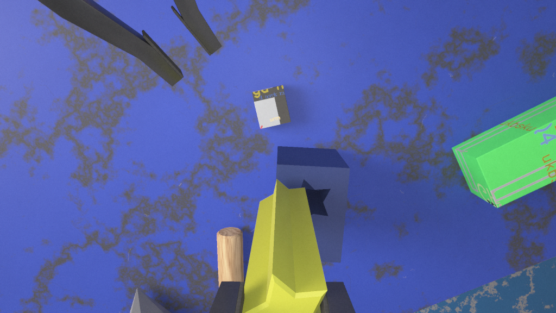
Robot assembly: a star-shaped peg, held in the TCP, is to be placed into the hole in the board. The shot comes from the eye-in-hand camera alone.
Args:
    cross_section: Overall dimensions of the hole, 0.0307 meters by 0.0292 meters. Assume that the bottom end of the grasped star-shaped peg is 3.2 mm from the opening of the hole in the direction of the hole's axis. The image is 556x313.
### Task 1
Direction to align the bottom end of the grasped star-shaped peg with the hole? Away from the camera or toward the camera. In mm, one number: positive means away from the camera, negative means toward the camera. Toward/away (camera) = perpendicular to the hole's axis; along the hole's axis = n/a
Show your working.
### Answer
Leading end at [284, 200], hole at [309, 201]
Gap along the axis ≈ 3.2 mm
Pushed straight in, it lands at [284, 199]
Its miss has a component of 5.5 px toward the camera
Scale that way ≈ 1.45 px/mm
Offset = 5.5 / 1.45 = 3.8 mm
=> 3.8

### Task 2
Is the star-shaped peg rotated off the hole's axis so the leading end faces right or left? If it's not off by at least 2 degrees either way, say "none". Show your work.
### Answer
Leading end at [284, 200]
50 mm back along its center line: [285, 232]
If it were straight, that would be at [285, 234]
The difference has a component of 0.1 px left
At about 1.95 px/mm, that's 0.1 / 1.95 = 0.1 mm
Its rear end leans asin(0.1 / 50) = 0° that way
=> none

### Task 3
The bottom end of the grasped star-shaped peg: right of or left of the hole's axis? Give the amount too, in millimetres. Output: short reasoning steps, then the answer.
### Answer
Leading end at [284, 200], hole at [309, 201]
Gap along the axis ≈ 3.2 mm
Pushed straight in, it lands at [284, 199]
Its miss has a component of 24.7 px left
Scale that way ≈ 1.53 px/mm
Offset = 24.7 / 1.53 = 16.1 mm
=> 16.1 mm left

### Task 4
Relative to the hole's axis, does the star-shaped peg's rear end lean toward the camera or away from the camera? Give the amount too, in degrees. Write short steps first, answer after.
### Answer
Leading end at [284, 200]
50 mm back along its center line: [285, 232]
If it were straight, that would be at [285, 234]
The difference has a component of 1.7 px toward the camera
At about 1.82 px/mm, that's 1.7 / 1.82 = 0.9 mm
Its rear end leans asin(0.9 / 50) = 1° that way, so its leading end points away from the camera
=> 1 degree toward

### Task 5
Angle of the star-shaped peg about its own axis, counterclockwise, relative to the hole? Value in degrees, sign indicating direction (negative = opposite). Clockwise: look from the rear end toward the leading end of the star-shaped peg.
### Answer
3

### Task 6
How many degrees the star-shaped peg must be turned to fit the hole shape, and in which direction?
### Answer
3° clockwise
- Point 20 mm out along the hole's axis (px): [312, 212]
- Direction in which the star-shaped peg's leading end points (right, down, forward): [0.01, -0.20, 0.98]
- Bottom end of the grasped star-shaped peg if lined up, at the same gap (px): [310, 203]
